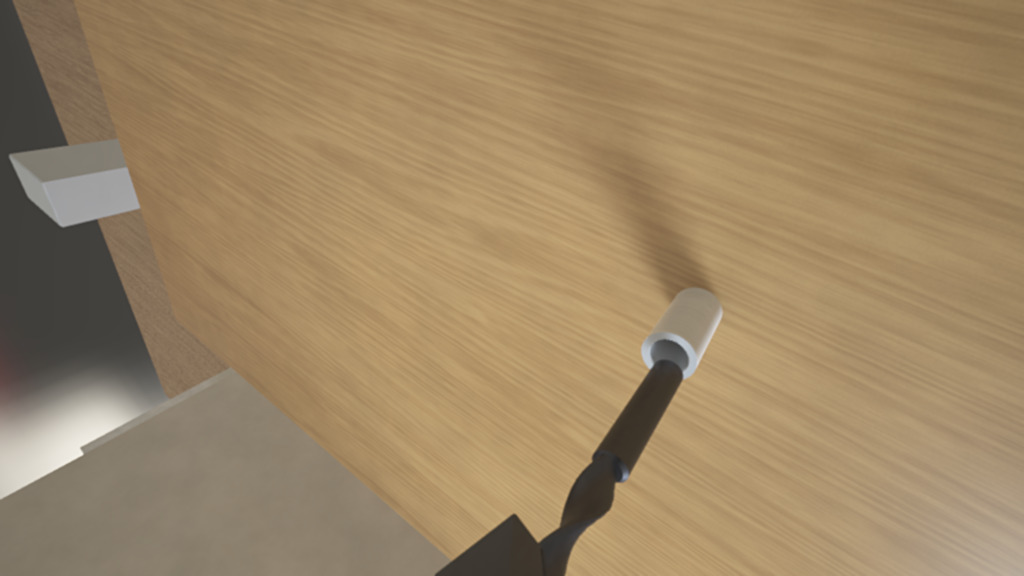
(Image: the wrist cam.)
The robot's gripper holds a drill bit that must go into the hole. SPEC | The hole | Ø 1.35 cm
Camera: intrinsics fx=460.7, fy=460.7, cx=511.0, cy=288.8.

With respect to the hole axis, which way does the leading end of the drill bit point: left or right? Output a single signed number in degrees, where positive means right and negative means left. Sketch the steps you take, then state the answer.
Leading end at (668, 371)
50 mm back along its center line: (608, 468)
If it were straight, that would be at (611, 470)
The difference has a component of 3.5 px left
At about 3.97 px/mm, that's 3.5 / 3.97 = 0.9 mm
Its back end leans asin(0.9 / 50) = 1° that way, so its leading end points right
So: 1
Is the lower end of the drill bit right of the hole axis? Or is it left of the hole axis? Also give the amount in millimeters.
Right, 2.5 mm
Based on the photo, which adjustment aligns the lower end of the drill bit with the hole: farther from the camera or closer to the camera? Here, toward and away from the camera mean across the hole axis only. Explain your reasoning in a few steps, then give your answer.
Leading end at (668, 371), hole at (668, 356)
Gap along the axis ≈ 3.7 mm
Pushed straight in, it lands at (671, 365)
Its miss has a component of 6.3 px farther from the camera
Scale that way ≈ 2.26 px/mm
Offset = 6.3 / 2.26 = 2.8 mm
So: Closer
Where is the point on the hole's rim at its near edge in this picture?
(676, 343)
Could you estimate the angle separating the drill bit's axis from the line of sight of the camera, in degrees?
38 degrees
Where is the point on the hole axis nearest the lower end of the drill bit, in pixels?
(665, 362)
